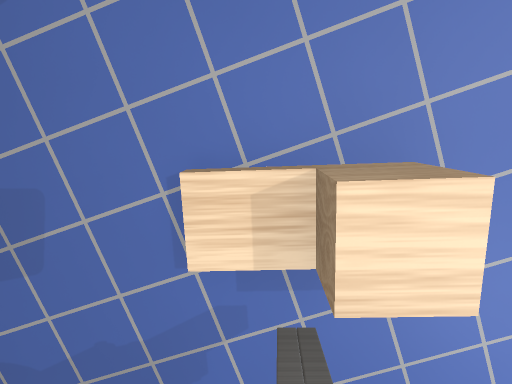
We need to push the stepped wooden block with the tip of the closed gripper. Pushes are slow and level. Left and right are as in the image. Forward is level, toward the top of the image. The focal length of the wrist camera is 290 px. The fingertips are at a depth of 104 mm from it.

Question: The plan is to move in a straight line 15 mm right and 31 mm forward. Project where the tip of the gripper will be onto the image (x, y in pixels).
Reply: (344, 261)

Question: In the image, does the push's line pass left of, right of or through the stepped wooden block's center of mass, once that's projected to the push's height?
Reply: Through it

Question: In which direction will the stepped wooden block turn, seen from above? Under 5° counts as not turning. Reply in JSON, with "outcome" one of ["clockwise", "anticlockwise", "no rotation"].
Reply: {"outcome": "no rotation"}

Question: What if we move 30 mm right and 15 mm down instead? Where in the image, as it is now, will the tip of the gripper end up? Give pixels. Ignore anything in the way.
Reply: (367, 317)

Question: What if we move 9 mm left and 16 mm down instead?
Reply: (270, 314)
